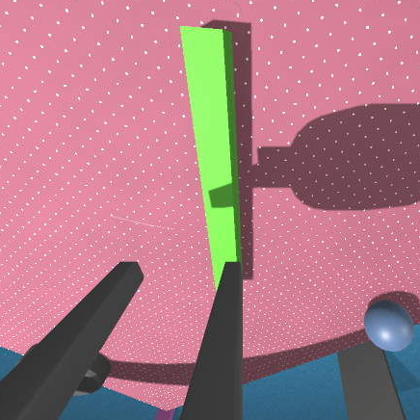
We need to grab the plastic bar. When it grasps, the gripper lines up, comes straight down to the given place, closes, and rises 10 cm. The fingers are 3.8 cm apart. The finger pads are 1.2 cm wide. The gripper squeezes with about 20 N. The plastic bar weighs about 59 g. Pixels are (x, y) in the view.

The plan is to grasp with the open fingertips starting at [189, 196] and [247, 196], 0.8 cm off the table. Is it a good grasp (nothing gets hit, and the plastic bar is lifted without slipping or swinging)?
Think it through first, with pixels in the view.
Way in: clear.
The fingers overlap it by 1.3 cm from their tips.
Width at the pads: 1.8 cm
Once gripped, the pads press on it head-on.
Weight: about 59 g
Center of mass: [222, 198], 0.1 cm horizontally from the middle of where it's gripped
The pads can hold that.
Answer: Yes.
